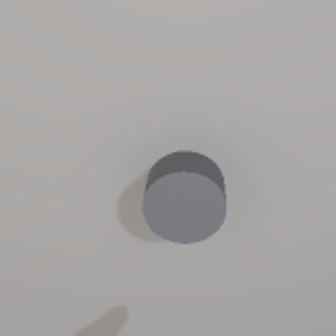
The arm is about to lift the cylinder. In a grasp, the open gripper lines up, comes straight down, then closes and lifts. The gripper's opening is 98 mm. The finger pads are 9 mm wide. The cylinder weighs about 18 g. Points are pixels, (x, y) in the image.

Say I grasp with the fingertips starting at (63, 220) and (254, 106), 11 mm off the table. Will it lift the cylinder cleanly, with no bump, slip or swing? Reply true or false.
false
